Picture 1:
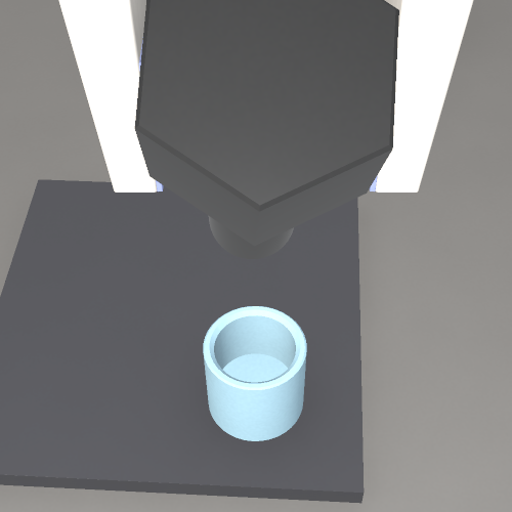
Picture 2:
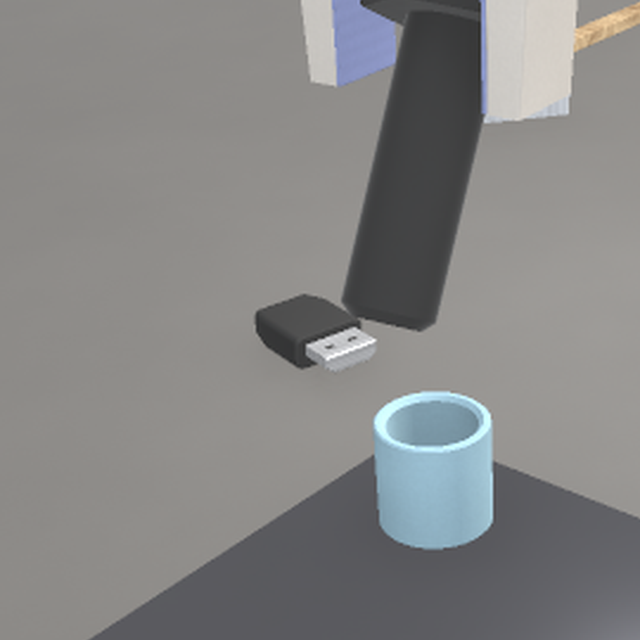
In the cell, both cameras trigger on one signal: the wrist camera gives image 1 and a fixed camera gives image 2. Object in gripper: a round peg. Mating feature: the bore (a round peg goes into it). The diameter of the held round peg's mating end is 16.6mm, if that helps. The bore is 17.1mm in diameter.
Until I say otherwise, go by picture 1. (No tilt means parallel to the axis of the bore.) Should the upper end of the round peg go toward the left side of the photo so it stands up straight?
Yes
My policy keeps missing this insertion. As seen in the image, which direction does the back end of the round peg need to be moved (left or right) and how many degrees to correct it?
Left, 2 degrees
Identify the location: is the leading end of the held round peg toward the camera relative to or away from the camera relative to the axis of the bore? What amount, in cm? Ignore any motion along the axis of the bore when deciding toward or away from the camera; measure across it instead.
1.21 cm away
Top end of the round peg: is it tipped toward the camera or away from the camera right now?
toward
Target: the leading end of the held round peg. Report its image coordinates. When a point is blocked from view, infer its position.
[251, 219]
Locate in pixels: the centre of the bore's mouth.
[254, 345]
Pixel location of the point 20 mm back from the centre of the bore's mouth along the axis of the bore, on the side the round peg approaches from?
[253, 283]
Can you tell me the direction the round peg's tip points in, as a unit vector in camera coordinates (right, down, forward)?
[-0.05, 0.14, 0.99]
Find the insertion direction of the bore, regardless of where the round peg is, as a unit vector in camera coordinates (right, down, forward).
[0.00, 0.62, 0.78]
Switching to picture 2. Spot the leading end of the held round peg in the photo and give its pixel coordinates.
[385, 323]
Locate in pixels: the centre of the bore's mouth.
[431, 419]
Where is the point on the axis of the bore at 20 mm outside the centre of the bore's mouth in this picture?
[427, 321]
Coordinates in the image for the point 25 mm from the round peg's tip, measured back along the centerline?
[419, 177]
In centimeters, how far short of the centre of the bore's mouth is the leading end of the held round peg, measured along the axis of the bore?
2.50 cm
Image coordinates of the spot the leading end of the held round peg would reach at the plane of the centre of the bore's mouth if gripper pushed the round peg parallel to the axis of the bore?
[393, 449]
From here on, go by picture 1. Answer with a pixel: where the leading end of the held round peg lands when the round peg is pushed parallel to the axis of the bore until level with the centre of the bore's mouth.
[253, 300]
